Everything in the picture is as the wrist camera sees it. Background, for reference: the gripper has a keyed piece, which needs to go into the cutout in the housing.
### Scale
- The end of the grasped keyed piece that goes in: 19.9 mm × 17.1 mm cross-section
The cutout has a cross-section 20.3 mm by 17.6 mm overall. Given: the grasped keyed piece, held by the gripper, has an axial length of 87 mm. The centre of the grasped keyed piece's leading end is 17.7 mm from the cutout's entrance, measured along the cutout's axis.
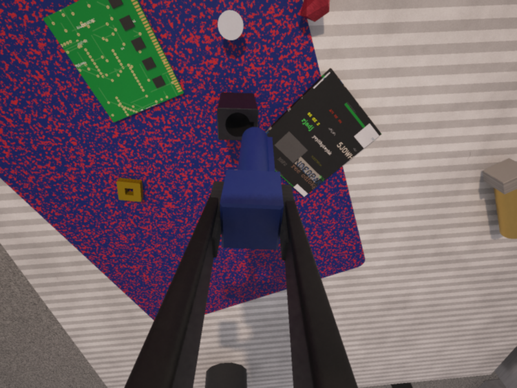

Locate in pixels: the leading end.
[254, 138]
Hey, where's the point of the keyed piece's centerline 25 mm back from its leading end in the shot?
[254, 156]
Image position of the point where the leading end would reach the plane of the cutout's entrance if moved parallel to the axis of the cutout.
[253, 129]
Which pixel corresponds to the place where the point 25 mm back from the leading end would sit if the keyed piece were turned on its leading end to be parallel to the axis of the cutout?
[257, 154]
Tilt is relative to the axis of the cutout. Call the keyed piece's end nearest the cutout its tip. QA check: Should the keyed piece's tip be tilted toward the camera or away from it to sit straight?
The tip should be tilted 3° away from the camera.
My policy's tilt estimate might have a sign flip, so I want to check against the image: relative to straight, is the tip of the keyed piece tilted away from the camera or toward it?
The tip is tilted toward the camera.
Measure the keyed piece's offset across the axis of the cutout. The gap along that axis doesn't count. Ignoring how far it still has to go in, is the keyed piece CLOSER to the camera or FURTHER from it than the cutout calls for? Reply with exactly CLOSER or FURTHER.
FURTHER
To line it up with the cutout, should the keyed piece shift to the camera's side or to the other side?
the camera's side
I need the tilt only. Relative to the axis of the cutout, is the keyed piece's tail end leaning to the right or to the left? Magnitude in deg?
5° left
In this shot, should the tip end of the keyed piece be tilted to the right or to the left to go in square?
It should be tilted to the left.
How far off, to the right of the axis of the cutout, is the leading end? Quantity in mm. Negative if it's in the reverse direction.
11
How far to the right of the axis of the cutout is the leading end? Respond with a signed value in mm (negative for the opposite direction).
11
